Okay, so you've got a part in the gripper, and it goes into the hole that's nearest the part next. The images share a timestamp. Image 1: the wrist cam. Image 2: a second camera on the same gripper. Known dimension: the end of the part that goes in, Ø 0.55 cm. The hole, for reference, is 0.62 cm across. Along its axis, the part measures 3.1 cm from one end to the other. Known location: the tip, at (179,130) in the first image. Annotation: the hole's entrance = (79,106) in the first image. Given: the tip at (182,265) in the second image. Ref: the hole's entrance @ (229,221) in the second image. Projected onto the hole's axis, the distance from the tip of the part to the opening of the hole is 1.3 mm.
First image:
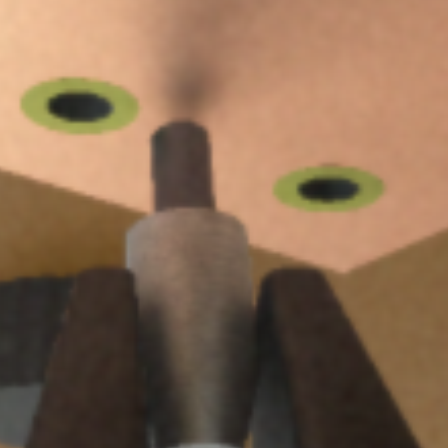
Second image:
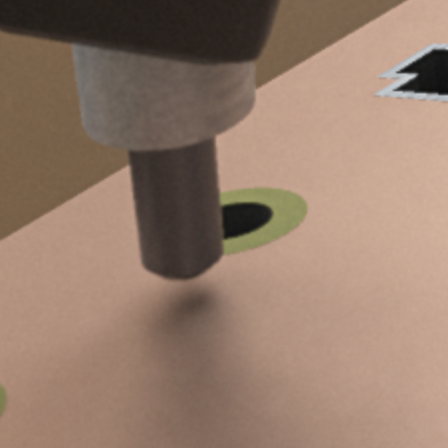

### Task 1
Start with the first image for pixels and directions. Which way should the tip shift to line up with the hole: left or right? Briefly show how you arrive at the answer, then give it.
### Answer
Tip at (179,130), hole at (79,106)
Gap along the axis ≈ 1.3 mm
Pushed straight in, it lands at (179,117)
Its miss has a component of 100.5 px right
Scale that way ≈ 11.02 px/mm
Offset = 100.5 / 11.02 = 9.1 mm
=> left
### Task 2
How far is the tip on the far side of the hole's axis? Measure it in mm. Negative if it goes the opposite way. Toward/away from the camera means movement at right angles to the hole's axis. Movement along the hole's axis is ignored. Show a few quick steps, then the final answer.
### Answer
The first image: tip at (179,130), hole at (79,106)
The second image: tip at (182,265), hole at (229,221)
Let g be the gap along the axis, d the offset away from the first image's camera, and s the offset to the right in the first image
s ≈ 9.1 mm
In the first image it looks 1.6 mm out along the axis: 0.88 g + 0.47 d - 0.02 s = 1.6
In the second image it looks -3.4 mm across the axis (right is positive): -0.97 d - 0.23 s = -3.4
Solving: g = 1.3 mm, d = 1.3 mm
=> 1.3
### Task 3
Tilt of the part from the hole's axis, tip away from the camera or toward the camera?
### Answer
away
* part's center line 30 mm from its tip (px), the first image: (199,442)
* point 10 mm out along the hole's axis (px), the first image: (73,207)
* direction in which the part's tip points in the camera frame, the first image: [0.00, -0.88, 0.47]
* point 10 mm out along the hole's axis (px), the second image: (208,83)
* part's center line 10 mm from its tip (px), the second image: (169,124)
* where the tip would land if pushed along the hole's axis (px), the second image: (186,283)
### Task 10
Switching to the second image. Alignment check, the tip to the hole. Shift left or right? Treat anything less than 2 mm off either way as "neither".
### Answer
right
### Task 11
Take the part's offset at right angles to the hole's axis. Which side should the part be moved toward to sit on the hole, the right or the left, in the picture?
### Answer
right
